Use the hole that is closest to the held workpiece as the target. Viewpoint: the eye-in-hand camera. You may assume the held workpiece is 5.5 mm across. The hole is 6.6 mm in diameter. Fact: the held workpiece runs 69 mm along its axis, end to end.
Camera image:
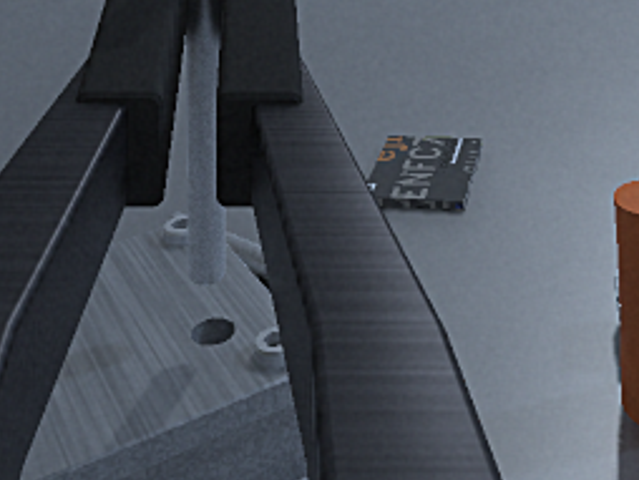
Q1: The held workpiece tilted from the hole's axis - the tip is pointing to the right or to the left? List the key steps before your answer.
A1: Tip at (206,276)
30 mm back along its center line: (205,89)
If it were straight, that would be at (180,76)
The difference has a component of 22.7 px to the right
At about 7.09 px/mm, that's 22.7 / 7.09 = 3.2 mm
Its upper end leans asin(3.2 / 30) = 6° that way, so its tip points to the left
=> left
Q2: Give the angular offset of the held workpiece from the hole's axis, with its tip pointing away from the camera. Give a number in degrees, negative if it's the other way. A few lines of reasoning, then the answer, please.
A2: If it were straight, the held workpiece would be seen about 61° from end-on
It's seen about 51° from end-on
Its upper end leans 61 - 51 = 10° nearer to the camera, so its tip points further from the camera
=> 10
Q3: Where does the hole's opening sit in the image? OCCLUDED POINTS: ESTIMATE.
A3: (213,331)
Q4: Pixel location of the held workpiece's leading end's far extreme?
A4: (205,267)
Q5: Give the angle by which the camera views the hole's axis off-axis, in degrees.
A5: 58°
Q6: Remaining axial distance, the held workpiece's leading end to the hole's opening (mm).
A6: 8.3 mm
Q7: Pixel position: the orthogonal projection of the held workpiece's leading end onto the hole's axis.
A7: (206,276)
